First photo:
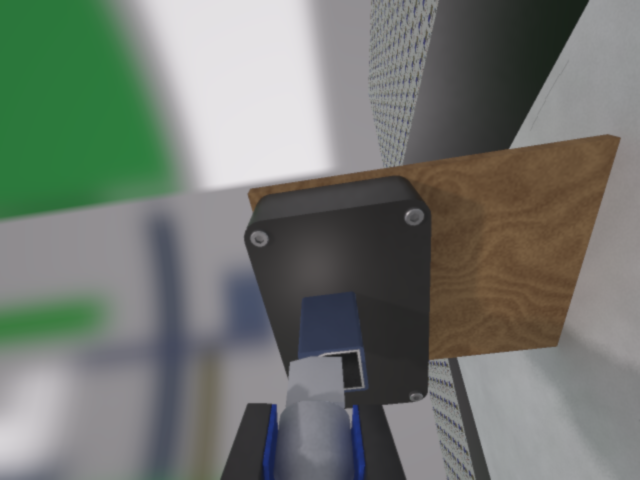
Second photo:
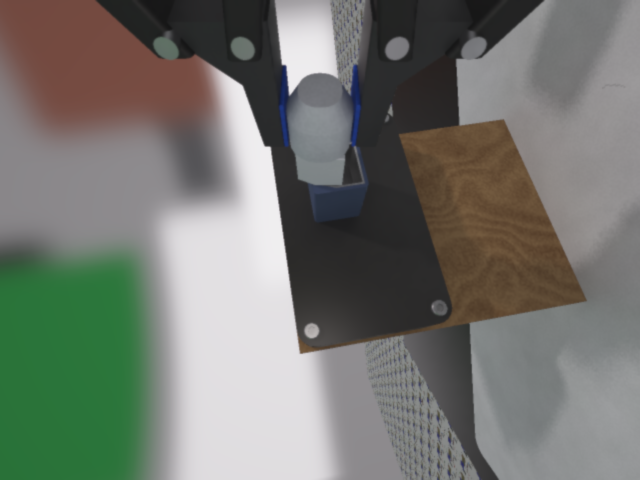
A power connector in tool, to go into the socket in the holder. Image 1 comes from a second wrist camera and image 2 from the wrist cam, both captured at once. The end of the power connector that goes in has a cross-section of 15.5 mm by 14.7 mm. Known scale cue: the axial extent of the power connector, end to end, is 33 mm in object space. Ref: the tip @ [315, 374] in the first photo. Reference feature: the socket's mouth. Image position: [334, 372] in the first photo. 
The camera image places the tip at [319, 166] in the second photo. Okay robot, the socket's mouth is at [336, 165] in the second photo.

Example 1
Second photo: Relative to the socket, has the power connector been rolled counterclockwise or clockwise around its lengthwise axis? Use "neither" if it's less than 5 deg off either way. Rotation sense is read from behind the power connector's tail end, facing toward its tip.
clockwise

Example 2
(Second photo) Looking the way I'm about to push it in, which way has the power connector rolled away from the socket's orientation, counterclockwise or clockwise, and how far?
Clockwise, 9.9°.

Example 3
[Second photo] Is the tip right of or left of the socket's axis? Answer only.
left

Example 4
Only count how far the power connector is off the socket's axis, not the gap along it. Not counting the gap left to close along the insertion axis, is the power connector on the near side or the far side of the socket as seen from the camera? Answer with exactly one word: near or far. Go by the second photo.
near

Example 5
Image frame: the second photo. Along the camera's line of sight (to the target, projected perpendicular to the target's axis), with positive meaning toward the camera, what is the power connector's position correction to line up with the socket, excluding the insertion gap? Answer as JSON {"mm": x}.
{"mm": -1}

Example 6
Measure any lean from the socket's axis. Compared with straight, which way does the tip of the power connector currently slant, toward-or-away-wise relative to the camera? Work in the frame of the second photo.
Toward the camera

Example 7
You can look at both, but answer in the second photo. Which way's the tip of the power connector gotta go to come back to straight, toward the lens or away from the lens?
Away
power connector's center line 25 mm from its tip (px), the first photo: [314, 466]
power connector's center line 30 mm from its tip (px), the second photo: [319, 98]
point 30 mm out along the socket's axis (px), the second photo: [342, 100]
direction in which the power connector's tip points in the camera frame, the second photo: [0.00, 0.37, 0.93]
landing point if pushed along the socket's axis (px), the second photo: [319, 166]
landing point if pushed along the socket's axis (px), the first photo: [315, 373]

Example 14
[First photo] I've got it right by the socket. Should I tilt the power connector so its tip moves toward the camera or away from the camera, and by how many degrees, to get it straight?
Tip toward the camera, 1.9°
